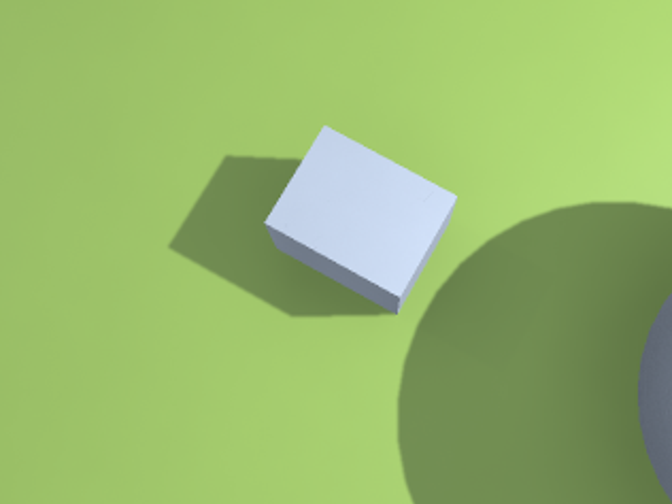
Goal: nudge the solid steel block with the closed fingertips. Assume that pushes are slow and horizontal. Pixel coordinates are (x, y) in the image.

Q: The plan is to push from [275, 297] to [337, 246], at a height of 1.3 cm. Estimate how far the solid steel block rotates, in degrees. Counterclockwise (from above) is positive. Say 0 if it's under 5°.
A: 0
